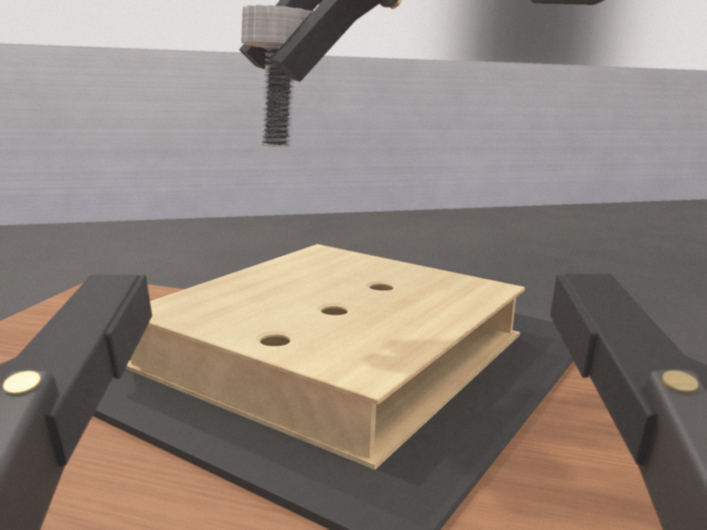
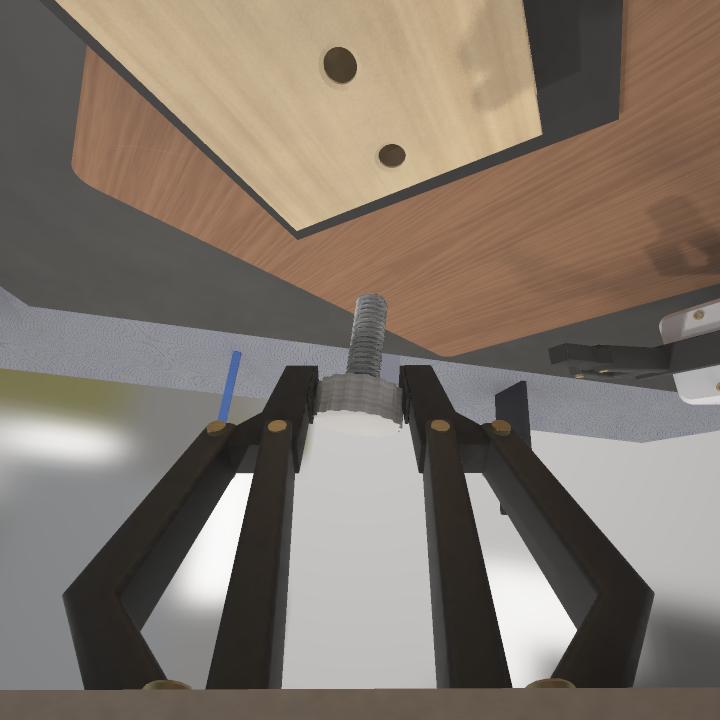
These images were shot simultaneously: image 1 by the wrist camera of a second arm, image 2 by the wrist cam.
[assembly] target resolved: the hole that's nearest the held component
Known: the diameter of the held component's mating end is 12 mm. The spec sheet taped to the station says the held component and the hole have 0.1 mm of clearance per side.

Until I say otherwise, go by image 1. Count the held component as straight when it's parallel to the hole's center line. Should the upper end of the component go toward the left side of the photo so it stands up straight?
Yes

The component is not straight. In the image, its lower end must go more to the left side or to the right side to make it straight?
right

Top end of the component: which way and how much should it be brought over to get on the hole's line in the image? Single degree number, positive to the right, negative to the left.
-3°

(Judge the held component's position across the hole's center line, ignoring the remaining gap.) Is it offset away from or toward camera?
Away

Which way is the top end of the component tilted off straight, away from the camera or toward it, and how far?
Away from the camera, 3 degrees
